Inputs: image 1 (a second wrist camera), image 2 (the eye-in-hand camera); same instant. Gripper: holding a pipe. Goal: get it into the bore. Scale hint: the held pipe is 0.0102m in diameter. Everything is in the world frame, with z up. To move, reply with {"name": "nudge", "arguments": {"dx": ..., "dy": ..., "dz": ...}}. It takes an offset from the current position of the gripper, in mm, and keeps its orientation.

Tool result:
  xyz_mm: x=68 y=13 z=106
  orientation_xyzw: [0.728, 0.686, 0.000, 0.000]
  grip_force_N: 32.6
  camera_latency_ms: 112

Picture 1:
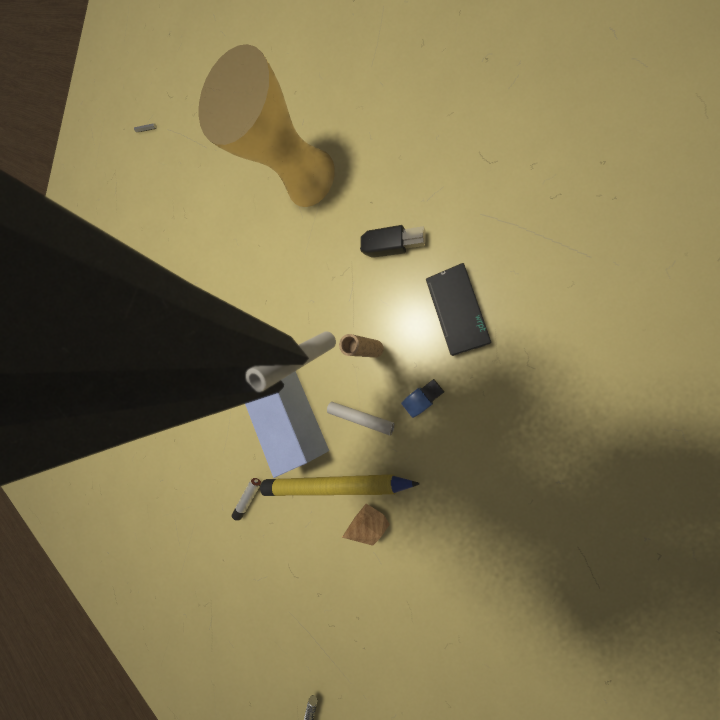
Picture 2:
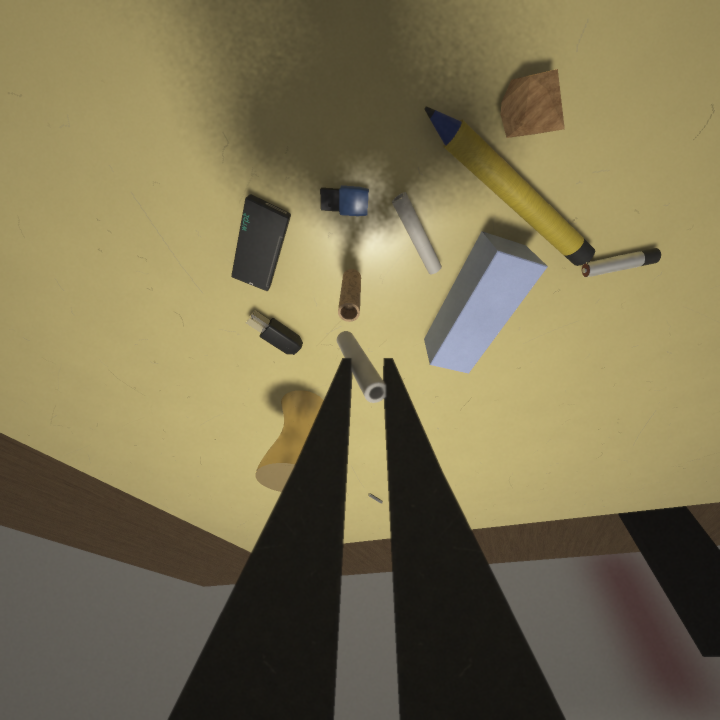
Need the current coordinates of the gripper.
x=68 y=13 z=106

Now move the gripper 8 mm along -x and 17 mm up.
{"name": "nudge", "arguments": {"dx": -8, "dy": 0, "dz": 17}}

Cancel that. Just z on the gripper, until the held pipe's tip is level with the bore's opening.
{"name": "nudge", "arguments": {"dx": 0, "dy": 0, "dz": -27}}
